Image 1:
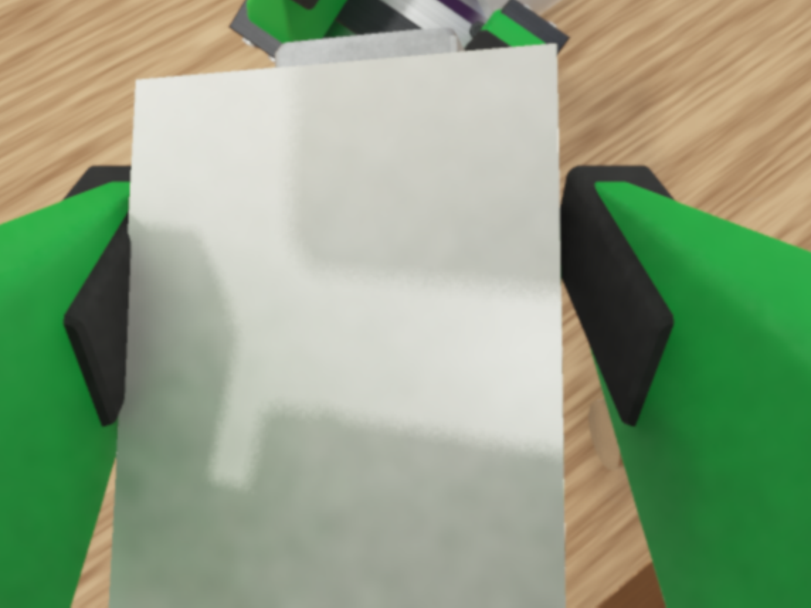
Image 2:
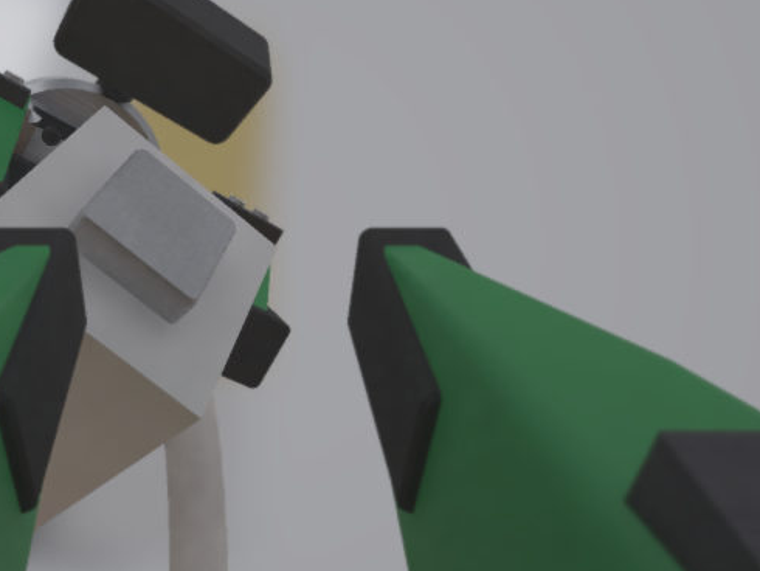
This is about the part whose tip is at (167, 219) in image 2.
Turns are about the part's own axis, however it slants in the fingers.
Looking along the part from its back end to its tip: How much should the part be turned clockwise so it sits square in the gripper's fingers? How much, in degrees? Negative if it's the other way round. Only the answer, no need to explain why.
18
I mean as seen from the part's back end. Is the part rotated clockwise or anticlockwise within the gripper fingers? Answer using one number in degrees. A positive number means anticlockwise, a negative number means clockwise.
18
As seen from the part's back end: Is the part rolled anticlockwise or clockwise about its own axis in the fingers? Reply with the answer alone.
anticlockwise
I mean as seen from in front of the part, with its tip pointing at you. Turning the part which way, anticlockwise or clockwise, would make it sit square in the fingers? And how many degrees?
18 degrees anticlockwise
